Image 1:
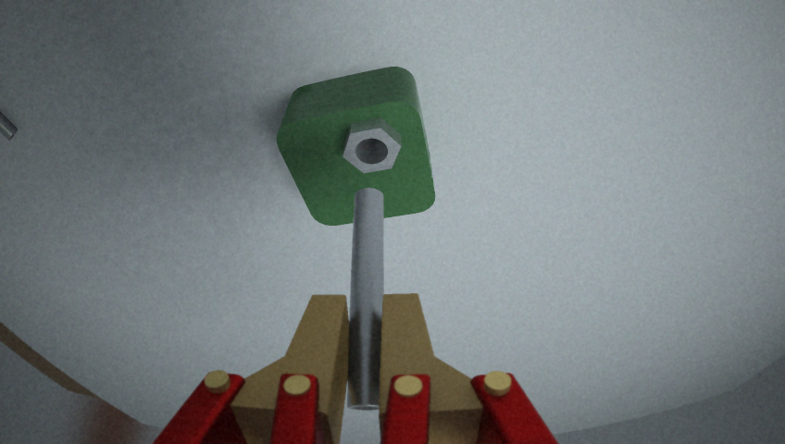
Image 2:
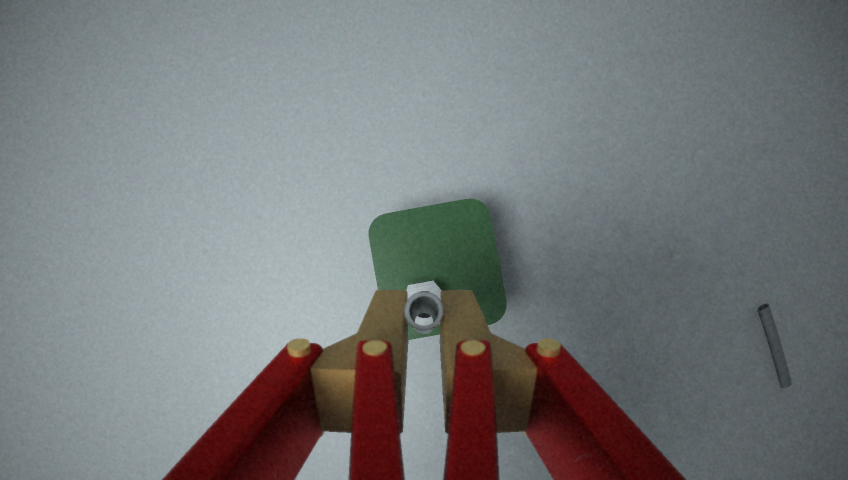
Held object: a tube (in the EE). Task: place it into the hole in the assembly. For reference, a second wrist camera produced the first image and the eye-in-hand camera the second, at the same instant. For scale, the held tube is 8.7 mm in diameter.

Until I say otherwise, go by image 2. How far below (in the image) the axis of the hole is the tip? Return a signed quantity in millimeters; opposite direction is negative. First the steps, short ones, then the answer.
Tip at x=423, y=322, hole at x=424, y=304
Gap along the axis ≈ 27.7 mm
Pushed straight in, it lands at x=424, y=314
Its miss has a component of 10.3 px down in the image
Scale that way ≈ 2.38 px/mm
Offset = 10.3 / 2.38 = 4.3 mm
Final answer: 4.3
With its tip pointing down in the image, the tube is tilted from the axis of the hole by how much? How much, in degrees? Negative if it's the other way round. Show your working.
Tip at x=423, y=322
50 mm back along its center line: x=423, y=313
If it were straight, that would be at x=422, y=344
The difference has a component of 30.8 px up in the image
At about 4.08 px/mm, that's 30.8 / 4.08 = 7.5 mm
Its back end leans asin(7.5 / 50) = 9° that way, so its tip points down in the image
Final answer: 9
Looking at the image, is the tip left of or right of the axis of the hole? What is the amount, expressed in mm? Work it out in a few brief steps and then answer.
Tip at x=423, y=322, hole at x=424, y=304
Gap along the axis ≈ 27.7 mm
Pushed straight in, it lands at x=424, y=314
Its miss has a component of 0.3 px left
Scale that way ≈ 2.4 px/mm
Offset = 0.3 / 2.4 = 0.1 mm
Final answer: 0.1 mm left
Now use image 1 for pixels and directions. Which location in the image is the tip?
x=369, y=197
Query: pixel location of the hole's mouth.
x=371, y=151
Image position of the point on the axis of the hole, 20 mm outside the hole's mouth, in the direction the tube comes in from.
x=370, y=190
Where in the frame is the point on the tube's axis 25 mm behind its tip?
x=367, y=272
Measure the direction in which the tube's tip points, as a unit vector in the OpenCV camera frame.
[-0.01, -0.83, 0.56]
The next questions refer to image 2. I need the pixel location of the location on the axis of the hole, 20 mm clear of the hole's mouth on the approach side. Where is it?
x=424, y=308
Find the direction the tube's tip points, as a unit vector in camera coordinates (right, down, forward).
[0.00, 0.23, 0.97]
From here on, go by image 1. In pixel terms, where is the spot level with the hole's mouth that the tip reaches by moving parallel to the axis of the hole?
x=371, y=141
